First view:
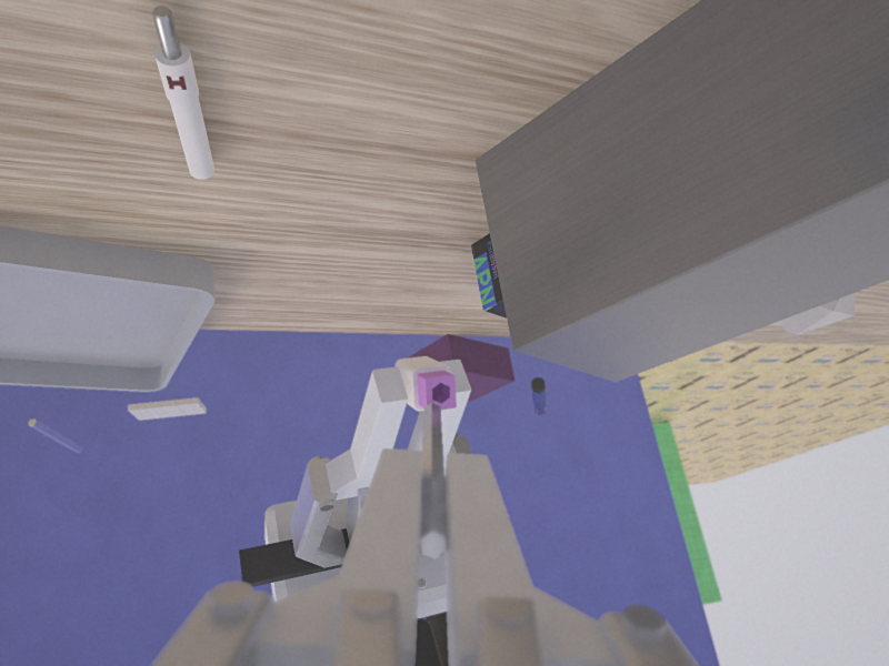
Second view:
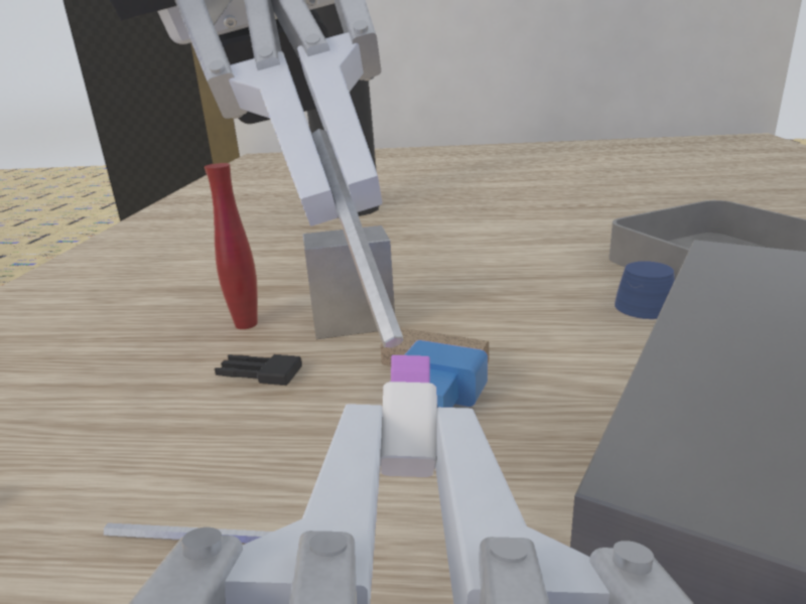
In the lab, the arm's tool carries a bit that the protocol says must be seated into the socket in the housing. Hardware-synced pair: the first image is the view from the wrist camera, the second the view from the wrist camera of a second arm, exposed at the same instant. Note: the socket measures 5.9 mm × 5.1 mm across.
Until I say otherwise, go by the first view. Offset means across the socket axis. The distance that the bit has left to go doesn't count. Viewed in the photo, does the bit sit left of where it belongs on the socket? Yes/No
Yes
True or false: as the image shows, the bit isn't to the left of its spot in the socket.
False
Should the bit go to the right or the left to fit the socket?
It should go to the right.
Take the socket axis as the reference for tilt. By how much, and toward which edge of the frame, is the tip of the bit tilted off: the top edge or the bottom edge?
3° toward the top edge
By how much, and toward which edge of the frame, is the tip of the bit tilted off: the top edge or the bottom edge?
3° toward the top edge
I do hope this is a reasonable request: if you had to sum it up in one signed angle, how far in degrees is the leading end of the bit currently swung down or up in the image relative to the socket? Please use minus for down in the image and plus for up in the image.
+3°
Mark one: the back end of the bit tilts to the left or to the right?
left
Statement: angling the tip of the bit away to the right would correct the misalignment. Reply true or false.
false
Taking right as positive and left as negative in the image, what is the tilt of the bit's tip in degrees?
19°
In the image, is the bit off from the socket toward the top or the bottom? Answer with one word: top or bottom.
bottom
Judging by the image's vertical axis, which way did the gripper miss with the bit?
Down
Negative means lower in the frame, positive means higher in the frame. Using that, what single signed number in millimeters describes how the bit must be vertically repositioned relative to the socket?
+4 mm
